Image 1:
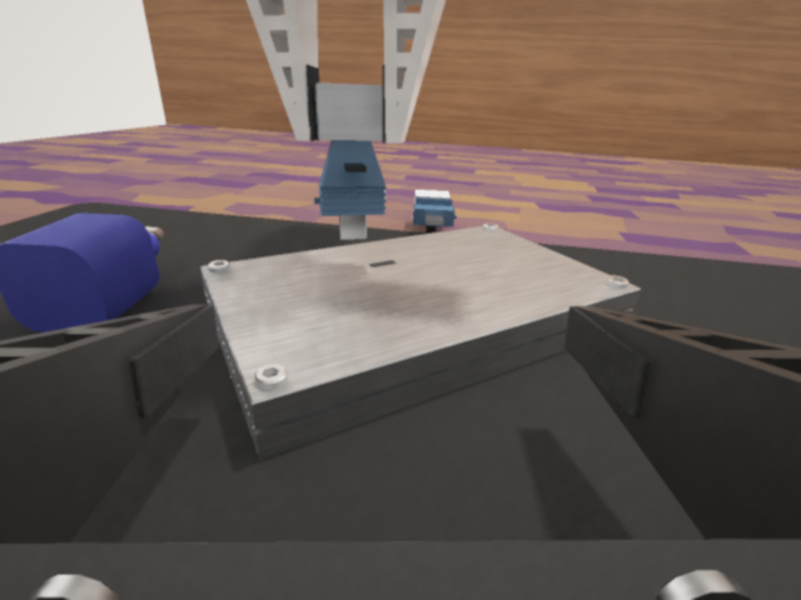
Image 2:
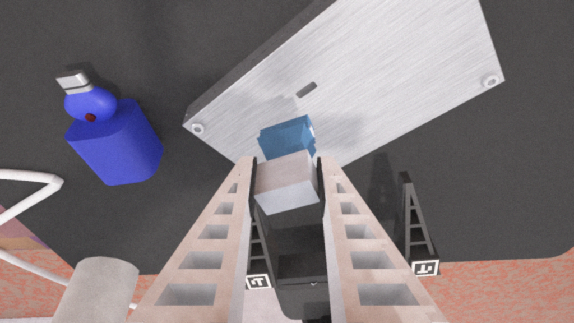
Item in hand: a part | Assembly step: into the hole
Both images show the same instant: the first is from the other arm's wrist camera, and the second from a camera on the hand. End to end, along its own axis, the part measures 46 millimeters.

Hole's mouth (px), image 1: [382, 263]
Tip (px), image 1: [353, 238]
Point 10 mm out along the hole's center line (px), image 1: [383, 237]
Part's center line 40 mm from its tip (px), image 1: [349, 107]
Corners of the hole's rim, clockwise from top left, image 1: [367, 264], [392, 259], [397, 263], [372, 267]
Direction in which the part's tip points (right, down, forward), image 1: [-0.02, 0.92, 0.39]
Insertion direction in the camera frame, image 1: [-0.05, 0.89, 0.46]
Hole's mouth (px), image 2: [306, 90]
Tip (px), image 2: [287, 118]
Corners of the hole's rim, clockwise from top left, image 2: [294, 93], [313, 80], [318, 86], [299, 99]
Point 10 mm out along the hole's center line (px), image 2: [308, 103]
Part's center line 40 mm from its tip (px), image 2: [287, 185]
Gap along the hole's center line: 11.0 mm
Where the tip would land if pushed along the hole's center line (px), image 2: [286, 103]
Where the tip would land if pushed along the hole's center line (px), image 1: [353, 268]
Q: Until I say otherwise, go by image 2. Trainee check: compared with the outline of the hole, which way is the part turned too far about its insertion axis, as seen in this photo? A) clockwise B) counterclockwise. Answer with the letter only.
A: A
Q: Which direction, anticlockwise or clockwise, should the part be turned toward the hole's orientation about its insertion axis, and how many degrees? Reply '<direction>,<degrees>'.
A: anticlockwise,17
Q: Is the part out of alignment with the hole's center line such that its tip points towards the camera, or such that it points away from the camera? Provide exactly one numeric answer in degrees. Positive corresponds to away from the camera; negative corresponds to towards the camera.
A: +4
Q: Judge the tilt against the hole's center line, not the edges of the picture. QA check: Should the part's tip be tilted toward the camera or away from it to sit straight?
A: The tip should be tilted 4° toward the camera.
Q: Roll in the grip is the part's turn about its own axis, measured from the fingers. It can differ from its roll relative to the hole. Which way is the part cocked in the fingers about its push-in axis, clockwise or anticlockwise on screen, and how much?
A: anticlockwise, 22°
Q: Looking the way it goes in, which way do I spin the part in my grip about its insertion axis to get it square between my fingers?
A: Clockwise
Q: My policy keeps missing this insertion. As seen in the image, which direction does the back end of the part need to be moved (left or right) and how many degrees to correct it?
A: Right, 2 degrees
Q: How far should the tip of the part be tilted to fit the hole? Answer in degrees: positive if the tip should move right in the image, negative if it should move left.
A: -2°
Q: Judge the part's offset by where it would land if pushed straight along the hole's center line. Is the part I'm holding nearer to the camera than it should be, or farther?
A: It's farther than it should be.
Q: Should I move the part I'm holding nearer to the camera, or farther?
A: I should move it nearer.
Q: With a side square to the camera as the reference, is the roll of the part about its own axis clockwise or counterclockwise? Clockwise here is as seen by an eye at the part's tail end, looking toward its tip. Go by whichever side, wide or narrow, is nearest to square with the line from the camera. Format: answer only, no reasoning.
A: Counterclockwise
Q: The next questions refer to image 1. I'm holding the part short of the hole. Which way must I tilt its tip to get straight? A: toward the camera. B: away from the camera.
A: B
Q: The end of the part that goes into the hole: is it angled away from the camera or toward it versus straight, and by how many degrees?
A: Toward the camera, 4°
